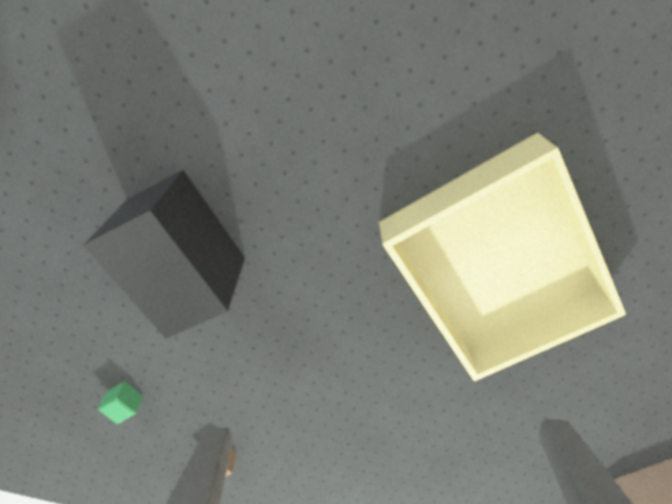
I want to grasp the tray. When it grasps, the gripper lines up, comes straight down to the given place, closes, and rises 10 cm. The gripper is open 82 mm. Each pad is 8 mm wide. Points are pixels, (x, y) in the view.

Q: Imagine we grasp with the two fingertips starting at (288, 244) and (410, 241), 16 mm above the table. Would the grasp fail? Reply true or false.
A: false
